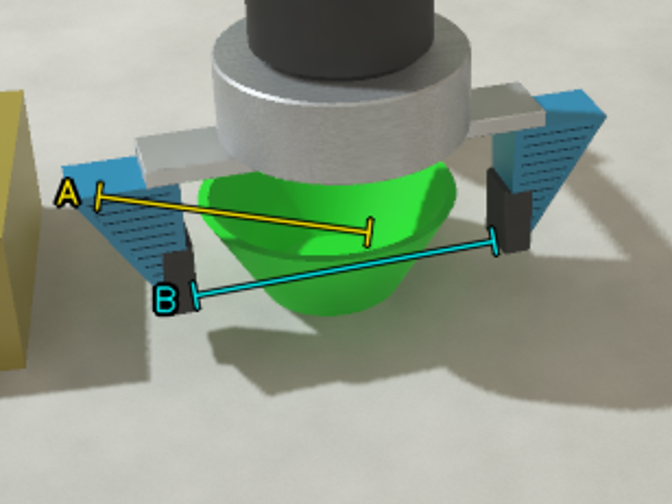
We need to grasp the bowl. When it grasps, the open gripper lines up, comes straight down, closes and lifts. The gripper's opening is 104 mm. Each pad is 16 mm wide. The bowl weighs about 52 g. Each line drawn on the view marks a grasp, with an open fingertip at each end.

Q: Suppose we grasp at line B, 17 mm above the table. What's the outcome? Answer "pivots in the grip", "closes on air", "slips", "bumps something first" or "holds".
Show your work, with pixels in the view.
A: Open fingertips: (195, 295) and (493, 241)
Way in: clear.
The fingers overlap it by 18 mm from their tips.
Width at the pads: 82 mm
Once gripped, the pads press on it about 10° from head-on.
Weight: about 52 g
Center of mass: (330, 238), 22 mm horizontally from the middle of where it's gripped
The pads can hold that.
Answer: holds
